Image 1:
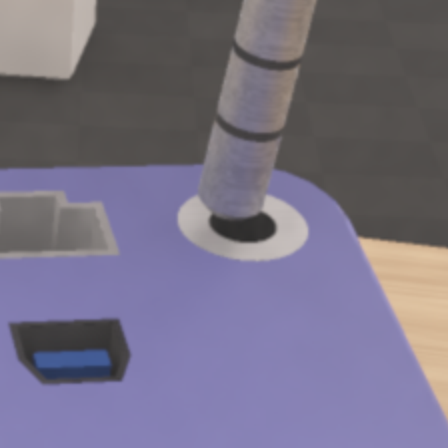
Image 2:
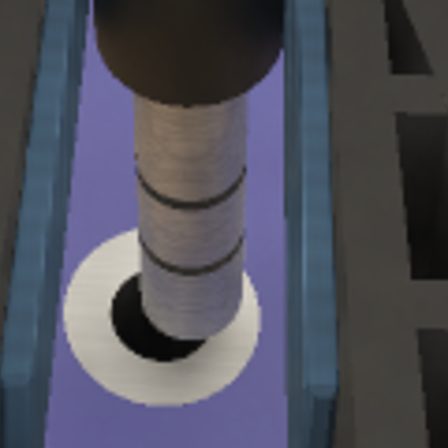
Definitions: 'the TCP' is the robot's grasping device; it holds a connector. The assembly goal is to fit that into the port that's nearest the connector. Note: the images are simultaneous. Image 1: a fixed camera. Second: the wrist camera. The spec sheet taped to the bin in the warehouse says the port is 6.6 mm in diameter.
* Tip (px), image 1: (228, 207)
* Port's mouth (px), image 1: (242, 224)
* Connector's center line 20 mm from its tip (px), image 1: (275, 19)
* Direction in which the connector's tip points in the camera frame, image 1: [-0.22, 0.88, 0.41]
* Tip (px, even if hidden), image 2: (191, 300)
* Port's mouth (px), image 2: (162, 314)
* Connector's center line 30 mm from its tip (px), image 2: (190, 26)
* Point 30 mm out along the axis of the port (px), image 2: (213, 47)
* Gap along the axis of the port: 2 mm
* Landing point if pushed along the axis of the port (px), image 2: (188, 316)
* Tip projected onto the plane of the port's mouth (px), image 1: (225, 225)
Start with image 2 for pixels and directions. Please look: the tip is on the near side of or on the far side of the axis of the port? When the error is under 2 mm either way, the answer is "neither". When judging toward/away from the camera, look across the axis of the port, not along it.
neither
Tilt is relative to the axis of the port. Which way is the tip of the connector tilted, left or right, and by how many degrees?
Right, 6 degrees
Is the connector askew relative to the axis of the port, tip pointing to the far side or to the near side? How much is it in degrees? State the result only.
Far side, 1 deg
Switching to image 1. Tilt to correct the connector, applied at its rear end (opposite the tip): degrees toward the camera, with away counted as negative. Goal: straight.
2°
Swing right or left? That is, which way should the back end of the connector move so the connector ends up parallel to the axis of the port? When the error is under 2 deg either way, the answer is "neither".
Left
